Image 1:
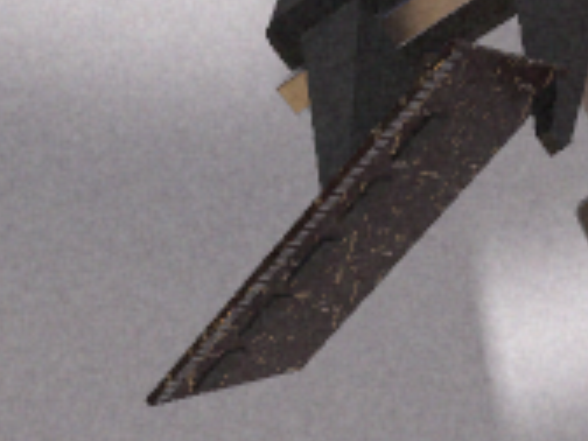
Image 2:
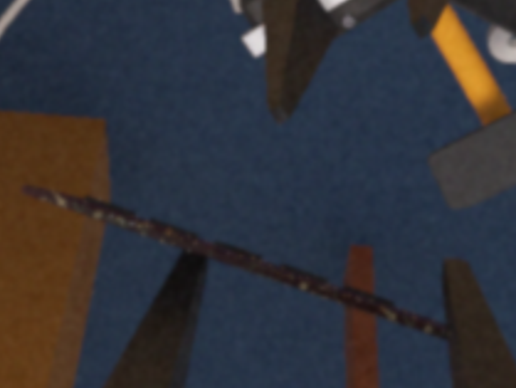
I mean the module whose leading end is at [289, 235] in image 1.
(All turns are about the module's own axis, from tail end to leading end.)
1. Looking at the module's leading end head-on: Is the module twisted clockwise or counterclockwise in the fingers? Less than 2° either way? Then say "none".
counterclockwise
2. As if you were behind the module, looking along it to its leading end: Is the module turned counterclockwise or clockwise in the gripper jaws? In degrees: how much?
clockwise, 16°
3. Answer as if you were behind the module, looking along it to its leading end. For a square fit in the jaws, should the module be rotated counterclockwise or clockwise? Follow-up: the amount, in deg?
counterclockwise, 16°
